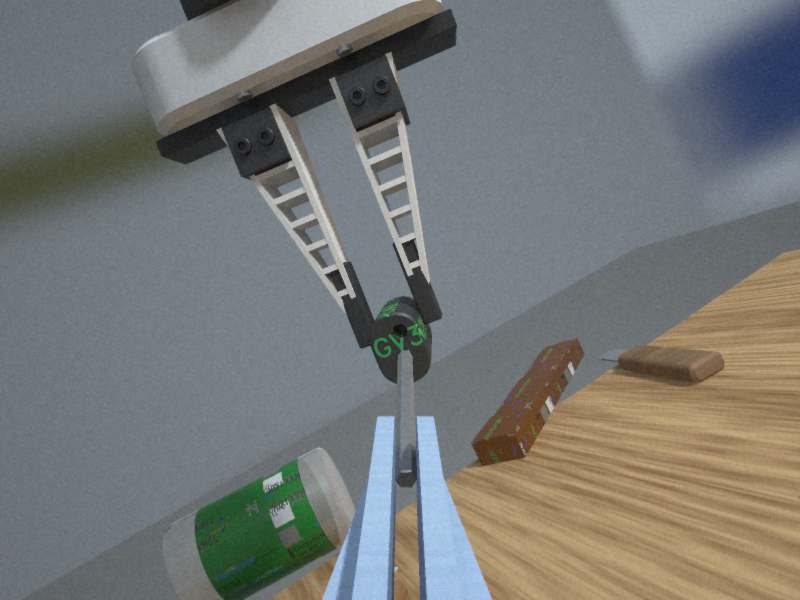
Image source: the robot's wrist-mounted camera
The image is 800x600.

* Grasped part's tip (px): (405, 355)
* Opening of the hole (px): (400, 331)
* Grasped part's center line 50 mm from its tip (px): (405, 459)
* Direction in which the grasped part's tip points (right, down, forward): [0.01, -0.28, 0.96]
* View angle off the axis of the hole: 12 degrees
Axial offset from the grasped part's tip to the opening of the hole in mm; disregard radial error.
Can't tell exactly from nearly end-on: probably 4 to 21 mm. A look from the side would help.
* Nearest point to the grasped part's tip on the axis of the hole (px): (396, 341)
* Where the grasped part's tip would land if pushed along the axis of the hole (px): (407, 344)
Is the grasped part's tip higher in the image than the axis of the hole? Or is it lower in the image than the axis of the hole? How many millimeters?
Lower, 4.0 mm
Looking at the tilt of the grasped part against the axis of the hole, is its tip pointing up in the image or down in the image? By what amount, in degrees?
Up, 8 degrees
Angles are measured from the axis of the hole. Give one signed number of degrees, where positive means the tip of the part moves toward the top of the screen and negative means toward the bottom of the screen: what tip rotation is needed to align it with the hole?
-8
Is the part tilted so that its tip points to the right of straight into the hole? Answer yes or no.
no
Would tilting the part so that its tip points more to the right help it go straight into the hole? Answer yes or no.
yes
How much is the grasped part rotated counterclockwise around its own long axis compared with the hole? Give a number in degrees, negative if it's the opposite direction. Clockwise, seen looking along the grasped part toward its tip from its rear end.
-22
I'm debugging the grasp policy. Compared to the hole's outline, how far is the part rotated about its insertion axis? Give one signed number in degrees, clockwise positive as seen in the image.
22°
